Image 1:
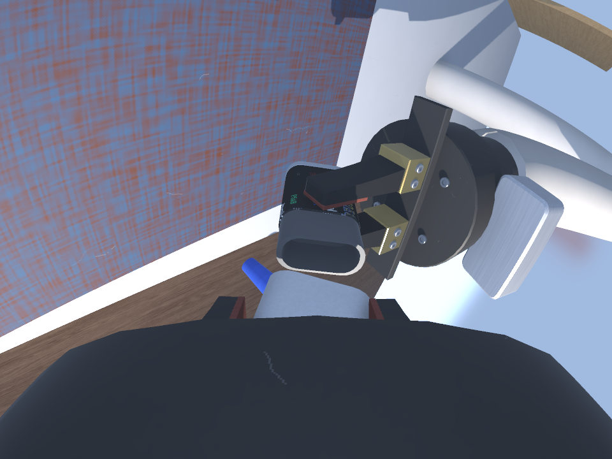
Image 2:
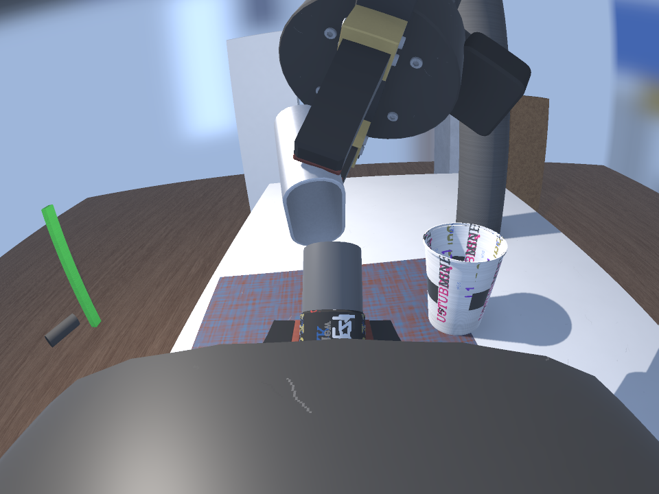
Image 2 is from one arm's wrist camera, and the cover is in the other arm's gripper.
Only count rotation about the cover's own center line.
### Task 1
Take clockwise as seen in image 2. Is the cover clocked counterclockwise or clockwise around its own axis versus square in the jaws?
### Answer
Counterclockwise

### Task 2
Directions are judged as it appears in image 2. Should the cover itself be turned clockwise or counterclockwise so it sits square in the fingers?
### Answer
Clockwise

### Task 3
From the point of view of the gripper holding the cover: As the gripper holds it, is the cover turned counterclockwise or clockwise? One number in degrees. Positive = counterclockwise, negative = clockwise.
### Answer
-7

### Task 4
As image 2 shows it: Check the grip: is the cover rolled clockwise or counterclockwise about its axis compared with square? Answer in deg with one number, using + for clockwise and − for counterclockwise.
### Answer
-7
